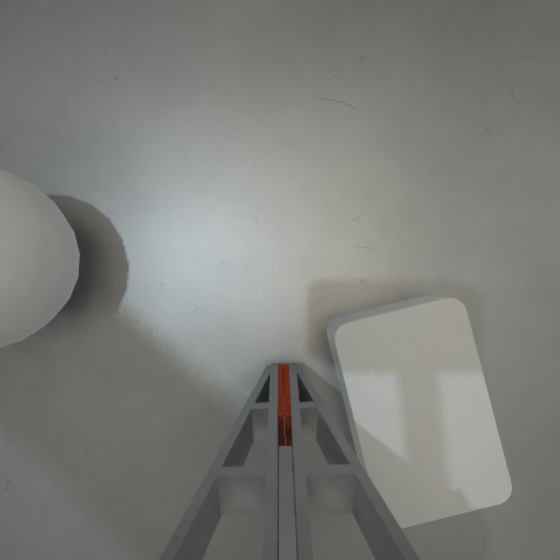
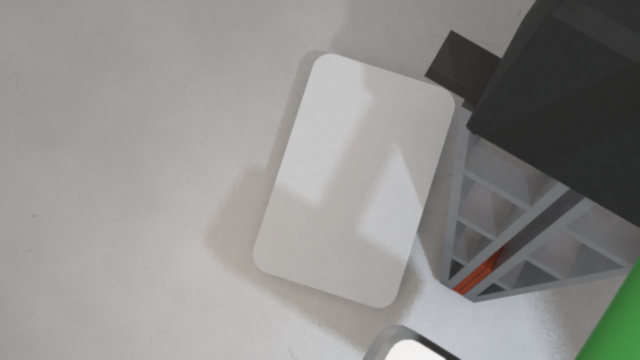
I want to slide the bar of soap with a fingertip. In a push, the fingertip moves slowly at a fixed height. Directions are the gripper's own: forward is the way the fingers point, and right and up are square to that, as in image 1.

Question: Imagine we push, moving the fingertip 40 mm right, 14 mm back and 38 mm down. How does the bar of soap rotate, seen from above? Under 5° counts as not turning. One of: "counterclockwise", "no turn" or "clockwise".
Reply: counterclockwise

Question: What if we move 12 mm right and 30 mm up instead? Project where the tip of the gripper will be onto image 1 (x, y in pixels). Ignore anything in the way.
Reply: (309, 318)
